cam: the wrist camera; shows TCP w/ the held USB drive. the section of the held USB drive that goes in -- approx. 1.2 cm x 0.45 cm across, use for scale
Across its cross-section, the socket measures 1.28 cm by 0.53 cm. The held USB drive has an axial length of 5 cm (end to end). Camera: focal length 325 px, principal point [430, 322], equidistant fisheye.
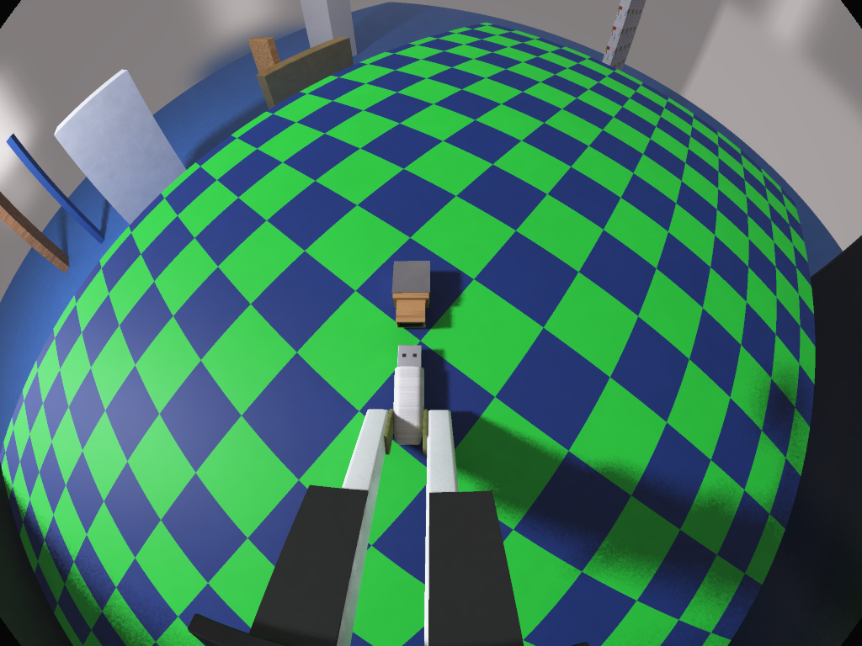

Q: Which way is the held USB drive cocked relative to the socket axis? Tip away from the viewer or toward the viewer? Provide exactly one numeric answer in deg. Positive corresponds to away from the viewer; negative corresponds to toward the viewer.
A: 0.0

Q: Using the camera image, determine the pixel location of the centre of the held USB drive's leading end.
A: [410, 346]

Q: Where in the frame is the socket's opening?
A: [410, 324]

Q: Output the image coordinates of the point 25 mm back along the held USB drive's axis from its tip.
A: [409, 393]

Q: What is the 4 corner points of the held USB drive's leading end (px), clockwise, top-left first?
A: [398, 344], [421, 344], [421, 347], [398, 347]

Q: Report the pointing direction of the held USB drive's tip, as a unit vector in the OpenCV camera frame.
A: [0.00, -0.92, 0.40]

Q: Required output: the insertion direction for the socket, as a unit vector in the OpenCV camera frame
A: [0.00, -0.92, 0.40]

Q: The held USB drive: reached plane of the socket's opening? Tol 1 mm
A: No

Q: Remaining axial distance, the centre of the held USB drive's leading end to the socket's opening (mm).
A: 12.1 mm

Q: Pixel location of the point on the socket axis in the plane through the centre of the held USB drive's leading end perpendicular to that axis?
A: [410, 346]

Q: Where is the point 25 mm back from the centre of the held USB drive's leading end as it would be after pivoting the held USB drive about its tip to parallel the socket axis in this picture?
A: [409, 393]

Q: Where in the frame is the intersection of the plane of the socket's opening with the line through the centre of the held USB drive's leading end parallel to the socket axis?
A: [410, 324]
